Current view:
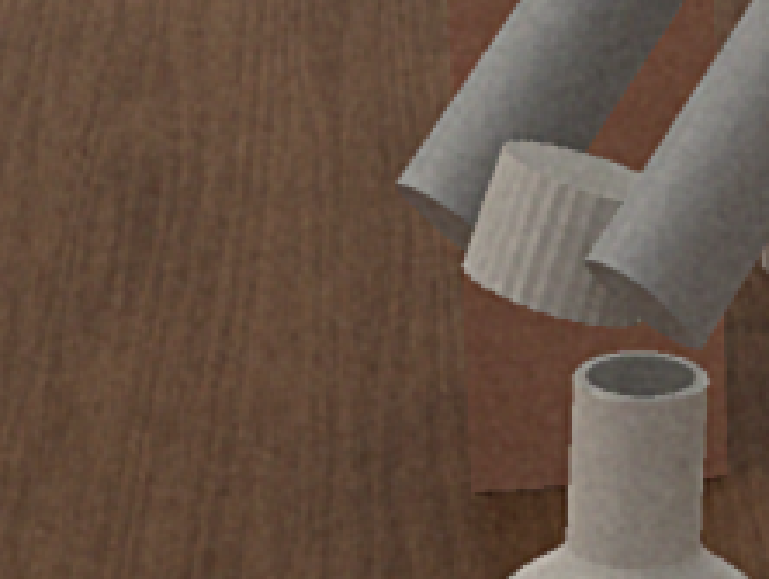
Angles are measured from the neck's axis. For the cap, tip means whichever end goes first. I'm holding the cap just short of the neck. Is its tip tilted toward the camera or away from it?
Toward the camera.
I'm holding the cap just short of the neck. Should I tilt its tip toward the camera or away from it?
Away from the camera.
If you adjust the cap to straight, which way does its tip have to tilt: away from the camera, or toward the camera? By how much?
Away from the camera, 7 degrees
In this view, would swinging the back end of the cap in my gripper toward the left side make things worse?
No
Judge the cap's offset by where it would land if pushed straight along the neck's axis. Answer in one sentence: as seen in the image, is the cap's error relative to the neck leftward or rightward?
Its error is leftward.
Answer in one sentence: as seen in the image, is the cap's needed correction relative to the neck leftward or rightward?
Its needed correction is rightward.
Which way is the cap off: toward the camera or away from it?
Toward the camera, 3.8 mm.
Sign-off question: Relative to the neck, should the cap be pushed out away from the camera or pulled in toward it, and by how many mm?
Out away from the camera, 3.8 mm
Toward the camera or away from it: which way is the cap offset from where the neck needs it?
Toward
